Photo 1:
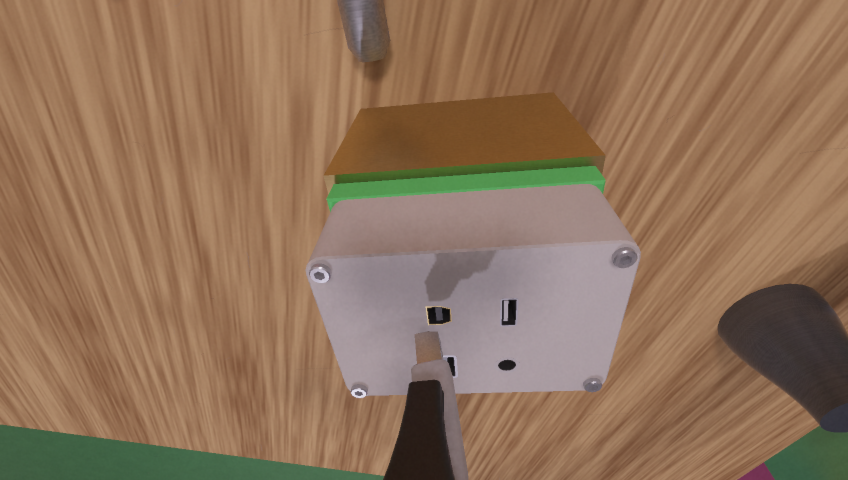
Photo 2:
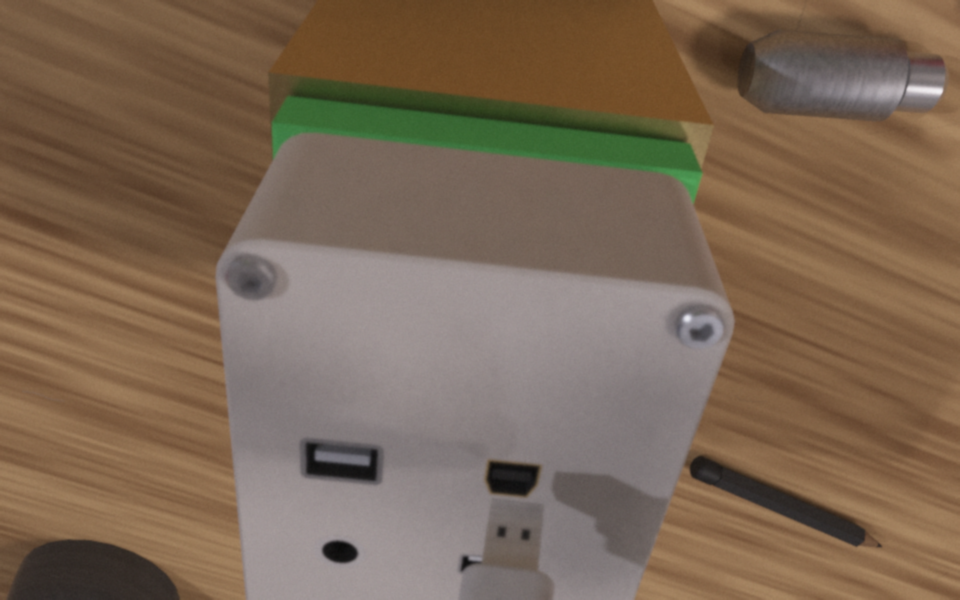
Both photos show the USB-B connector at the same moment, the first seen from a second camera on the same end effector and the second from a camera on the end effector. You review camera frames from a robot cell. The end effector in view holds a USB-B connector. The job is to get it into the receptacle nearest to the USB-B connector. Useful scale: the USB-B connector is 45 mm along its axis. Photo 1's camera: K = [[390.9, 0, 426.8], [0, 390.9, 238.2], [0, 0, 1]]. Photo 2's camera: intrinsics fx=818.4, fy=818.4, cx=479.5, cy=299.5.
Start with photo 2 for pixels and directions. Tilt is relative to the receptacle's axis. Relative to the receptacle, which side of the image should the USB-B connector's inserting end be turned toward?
Left
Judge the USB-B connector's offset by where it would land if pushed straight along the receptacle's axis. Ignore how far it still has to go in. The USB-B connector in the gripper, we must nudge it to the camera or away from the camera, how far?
Away from the camera, 3.3 mm.
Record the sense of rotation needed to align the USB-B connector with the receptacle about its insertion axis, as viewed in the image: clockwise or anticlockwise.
clockwise
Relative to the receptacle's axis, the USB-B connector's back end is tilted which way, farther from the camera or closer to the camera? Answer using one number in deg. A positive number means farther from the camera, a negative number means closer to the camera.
6
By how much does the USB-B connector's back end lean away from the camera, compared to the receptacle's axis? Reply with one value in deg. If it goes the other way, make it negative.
6
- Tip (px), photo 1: [428, 338]
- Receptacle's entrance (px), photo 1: [439, 315]
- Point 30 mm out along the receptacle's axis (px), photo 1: [438, 394]
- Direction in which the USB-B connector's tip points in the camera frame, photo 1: [-0.10, -0.64, 0.76]
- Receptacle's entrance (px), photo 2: [511, 479]
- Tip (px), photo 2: [517, 514]
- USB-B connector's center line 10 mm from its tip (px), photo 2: [509, 573]
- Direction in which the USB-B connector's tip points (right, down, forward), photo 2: [0.14, -0.66, 0.74]
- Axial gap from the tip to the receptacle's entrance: 10.1 mm
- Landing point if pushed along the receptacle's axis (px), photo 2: [516, 465]
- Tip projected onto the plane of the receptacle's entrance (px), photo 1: [429, 315]
